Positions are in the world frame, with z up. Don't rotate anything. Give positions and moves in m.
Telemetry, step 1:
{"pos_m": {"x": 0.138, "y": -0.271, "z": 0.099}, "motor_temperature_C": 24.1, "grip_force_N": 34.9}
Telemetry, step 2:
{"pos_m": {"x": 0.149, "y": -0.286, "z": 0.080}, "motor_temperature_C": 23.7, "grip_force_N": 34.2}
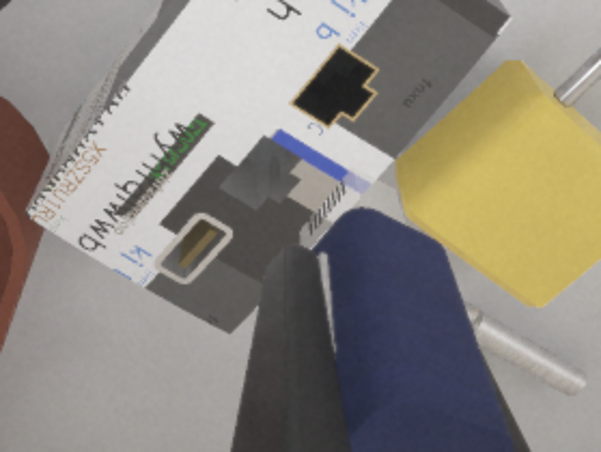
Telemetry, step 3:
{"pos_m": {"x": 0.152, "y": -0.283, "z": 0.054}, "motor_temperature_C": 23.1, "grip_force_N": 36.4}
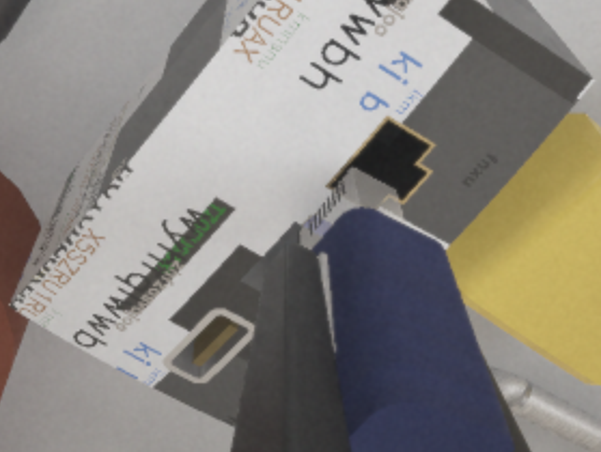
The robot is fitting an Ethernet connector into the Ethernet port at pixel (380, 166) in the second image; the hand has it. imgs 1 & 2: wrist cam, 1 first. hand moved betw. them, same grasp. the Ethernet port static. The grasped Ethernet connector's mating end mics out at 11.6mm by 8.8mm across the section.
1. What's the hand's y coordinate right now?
-0.283 m
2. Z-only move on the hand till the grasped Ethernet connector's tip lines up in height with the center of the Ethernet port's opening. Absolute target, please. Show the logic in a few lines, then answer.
Now at {"x": 0.152, "y": -0.283, "z": 0.054}
Move by {"x": 0.000, "y": 0.000, "z": -0.001}
x: 0.152 + 0.000 = 0.152
y: -0.283 + 0.000 = -0.283
z: 0.054 - 0.001 = 0.053
=> {"x": 0.152, "y": -0.283, "z": 0.053}
